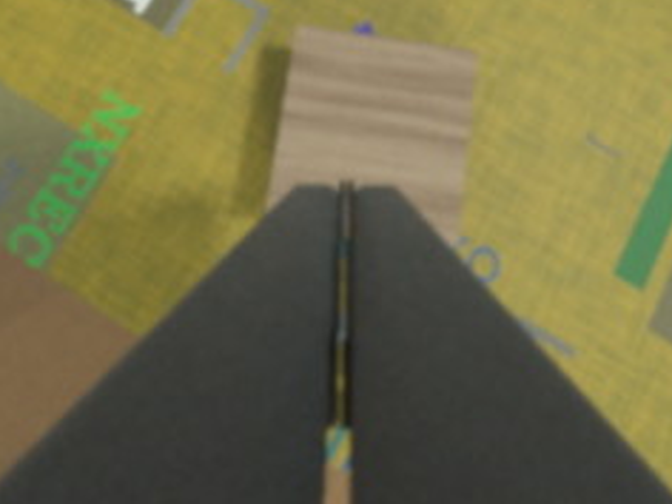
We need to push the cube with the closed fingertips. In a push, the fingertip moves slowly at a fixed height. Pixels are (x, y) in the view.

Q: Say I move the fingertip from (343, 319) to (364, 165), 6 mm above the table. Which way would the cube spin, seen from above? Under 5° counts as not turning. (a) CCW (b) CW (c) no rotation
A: c

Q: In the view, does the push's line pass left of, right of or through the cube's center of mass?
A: Through it

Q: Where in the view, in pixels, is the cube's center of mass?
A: (372, 136)
